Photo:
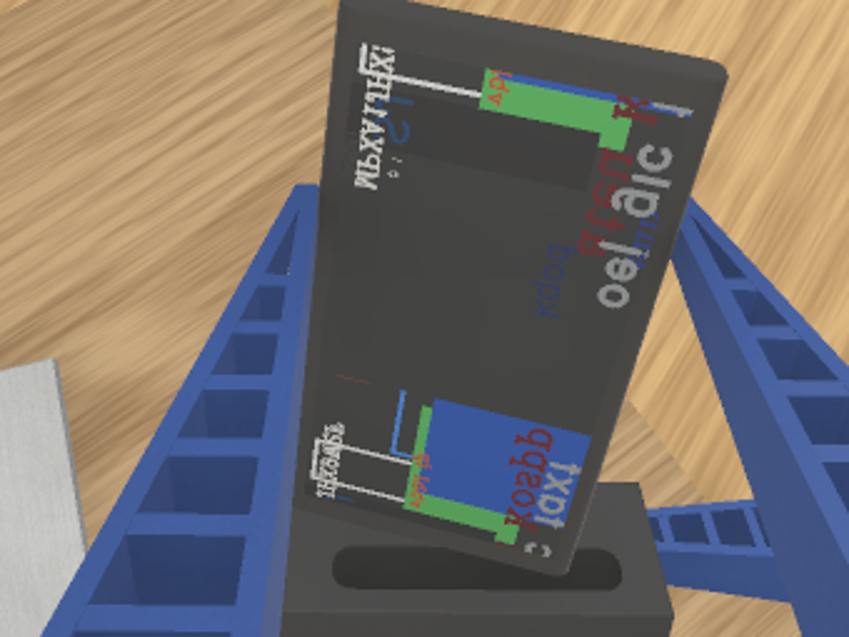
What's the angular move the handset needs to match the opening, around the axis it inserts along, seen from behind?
12 degrees counterclockwise
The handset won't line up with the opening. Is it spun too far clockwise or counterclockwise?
It's spun 12° too far clockwise.
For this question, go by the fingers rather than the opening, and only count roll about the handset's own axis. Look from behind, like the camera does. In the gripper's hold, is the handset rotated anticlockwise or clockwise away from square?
It's rotated clockwise by 12 degrees.
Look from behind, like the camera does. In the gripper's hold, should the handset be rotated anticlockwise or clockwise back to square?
It should be rotated anticlockwise by 12 degrees.
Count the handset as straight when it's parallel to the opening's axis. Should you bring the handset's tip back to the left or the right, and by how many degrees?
The right, 6°
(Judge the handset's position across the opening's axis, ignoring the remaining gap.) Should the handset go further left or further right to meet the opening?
right
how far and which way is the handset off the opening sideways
10 mm left
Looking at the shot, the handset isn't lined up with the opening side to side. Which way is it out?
Left
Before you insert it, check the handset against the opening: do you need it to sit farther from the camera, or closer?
Farther
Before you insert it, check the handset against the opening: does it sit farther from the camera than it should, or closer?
Closer
